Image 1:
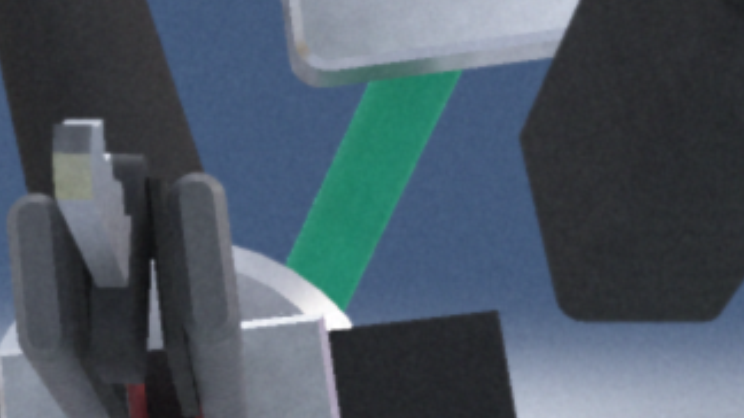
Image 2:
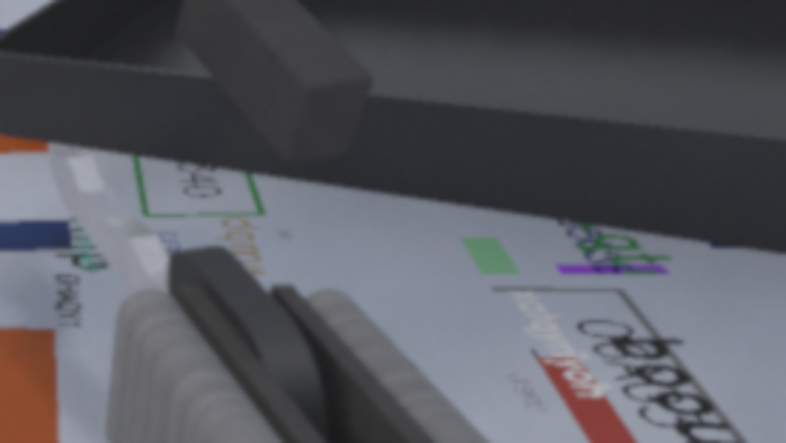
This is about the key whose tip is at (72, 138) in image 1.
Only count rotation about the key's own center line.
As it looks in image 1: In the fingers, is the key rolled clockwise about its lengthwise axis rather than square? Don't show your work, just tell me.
yes
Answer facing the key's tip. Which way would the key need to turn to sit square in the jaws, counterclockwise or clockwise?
counterclockwise
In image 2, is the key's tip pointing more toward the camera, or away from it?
away
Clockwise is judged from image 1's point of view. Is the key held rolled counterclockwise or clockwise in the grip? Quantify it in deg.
9.1° clockwise
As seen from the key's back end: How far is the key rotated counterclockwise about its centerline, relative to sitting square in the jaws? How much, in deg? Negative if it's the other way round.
9.1
